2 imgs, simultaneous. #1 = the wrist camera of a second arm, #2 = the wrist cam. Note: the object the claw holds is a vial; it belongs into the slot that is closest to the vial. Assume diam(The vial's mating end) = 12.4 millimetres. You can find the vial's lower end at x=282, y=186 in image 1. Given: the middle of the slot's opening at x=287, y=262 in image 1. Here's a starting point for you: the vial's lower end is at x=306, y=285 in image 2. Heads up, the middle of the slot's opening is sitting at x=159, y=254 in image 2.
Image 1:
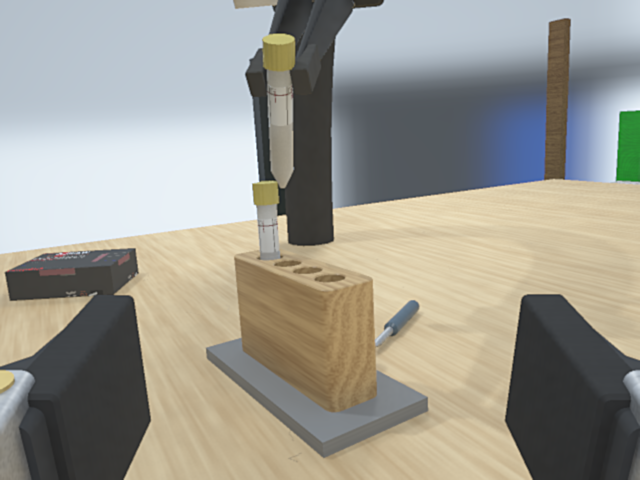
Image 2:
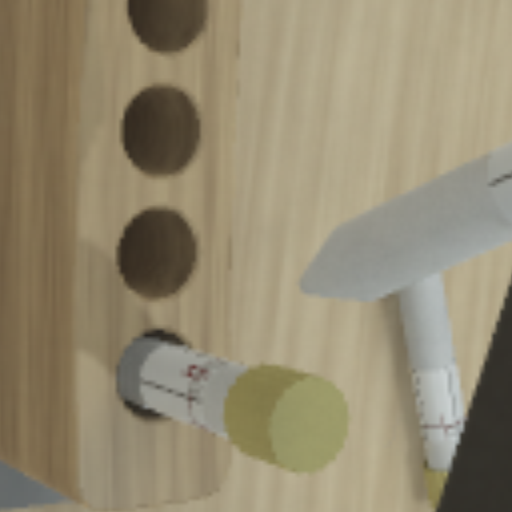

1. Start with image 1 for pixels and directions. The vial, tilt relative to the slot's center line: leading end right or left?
left
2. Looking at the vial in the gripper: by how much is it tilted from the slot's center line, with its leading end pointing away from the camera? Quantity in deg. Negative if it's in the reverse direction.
27
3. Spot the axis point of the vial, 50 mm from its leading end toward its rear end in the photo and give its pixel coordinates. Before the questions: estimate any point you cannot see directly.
x=280, y=104
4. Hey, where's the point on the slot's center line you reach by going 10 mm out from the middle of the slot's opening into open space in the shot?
x=286, y=246
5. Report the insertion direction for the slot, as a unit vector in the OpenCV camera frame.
[0.06, 0.98, 0.20]
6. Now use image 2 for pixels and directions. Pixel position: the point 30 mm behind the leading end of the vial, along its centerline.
x=454, y=217
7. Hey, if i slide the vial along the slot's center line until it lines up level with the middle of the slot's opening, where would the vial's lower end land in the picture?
x=157, y=255
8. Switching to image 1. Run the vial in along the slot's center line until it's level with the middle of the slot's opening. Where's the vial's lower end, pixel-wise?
x=288, y=262
